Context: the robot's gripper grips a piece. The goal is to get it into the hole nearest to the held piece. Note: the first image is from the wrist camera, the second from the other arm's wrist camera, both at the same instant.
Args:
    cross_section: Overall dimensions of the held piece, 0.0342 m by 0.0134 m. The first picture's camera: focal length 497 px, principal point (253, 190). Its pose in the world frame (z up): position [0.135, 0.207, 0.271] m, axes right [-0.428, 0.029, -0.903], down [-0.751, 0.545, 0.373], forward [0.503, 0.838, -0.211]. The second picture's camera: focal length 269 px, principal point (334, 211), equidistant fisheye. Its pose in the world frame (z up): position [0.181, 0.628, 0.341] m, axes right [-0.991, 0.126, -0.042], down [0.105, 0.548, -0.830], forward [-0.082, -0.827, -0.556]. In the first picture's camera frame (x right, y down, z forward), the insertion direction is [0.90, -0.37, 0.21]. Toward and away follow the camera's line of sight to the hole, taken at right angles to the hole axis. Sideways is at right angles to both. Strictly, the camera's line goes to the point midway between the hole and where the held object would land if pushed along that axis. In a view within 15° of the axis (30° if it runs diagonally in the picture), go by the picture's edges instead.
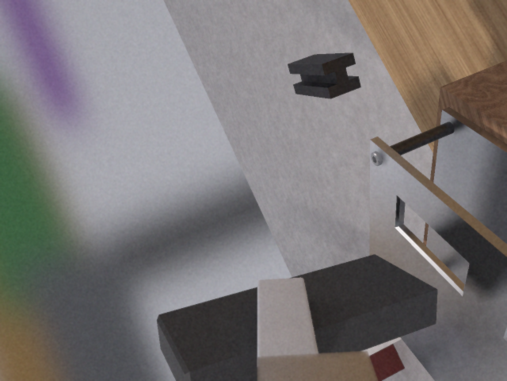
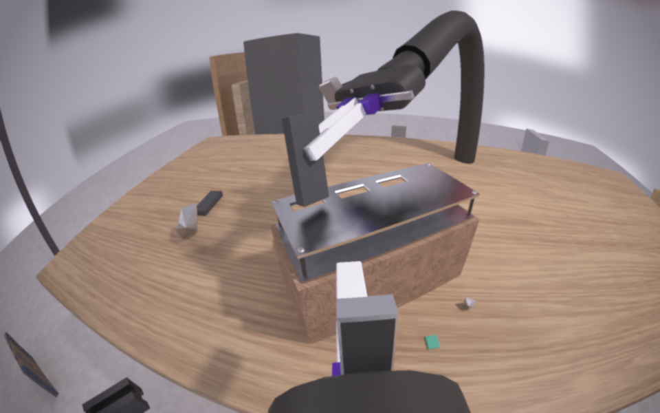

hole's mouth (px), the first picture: (428, 243)
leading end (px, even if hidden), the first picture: (405, 285)
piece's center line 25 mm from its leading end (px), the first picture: (350, 303)
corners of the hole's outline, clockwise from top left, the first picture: (398, 198), (466, 263), (460, 292), (396, 227)
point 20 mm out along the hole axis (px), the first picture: (381, 265)
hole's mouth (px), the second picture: (307, 203)
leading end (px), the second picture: (313, 201)
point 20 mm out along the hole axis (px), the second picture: (305, 187)
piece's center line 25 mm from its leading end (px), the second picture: (309, 178)
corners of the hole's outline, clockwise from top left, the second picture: (290, 203), (320, 195), (325, 202), (294, 210)
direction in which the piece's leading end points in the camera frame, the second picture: [0.13, 0.93, 0.34]
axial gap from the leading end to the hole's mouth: 10.1 mm
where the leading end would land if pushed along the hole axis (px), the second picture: (314, 209)
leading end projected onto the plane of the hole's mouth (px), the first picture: (428, 274)

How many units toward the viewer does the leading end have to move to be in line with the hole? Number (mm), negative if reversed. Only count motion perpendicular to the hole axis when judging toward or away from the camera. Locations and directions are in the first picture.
12.5

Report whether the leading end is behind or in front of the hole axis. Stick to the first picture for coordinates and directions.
behind

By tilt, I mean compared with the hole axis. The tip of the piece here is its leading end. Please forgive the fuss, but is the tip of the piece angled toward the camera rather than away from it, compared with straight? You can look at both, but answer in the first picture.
No

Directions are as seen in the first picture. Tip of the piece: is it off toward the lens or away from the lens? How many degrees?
Away from the lens, 13°

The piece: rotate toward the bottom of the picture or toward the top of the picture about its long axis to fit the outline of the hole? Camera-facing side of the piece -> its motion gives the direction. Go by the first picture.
down

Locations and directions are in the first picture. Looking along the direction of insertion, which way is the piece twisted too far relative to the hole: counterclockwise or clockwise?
counterclockwise

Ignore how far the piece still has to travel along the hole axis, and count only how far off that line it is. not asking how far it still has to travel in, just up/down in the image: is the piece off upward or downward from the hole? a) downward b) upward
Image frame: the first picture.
a

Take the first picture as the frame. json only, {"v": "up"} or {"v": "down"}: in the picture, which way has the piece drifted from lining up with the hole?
{"v": "down"}

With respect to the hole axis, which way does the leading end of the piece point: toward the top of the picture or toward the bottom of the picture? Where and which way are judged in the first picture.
down

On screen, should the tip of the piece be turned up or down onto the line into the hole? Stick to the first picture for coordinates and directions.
up

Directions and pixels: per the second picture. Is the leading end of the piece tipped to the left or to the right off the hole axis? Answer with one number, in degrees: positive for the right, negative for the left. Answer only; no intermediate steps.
4
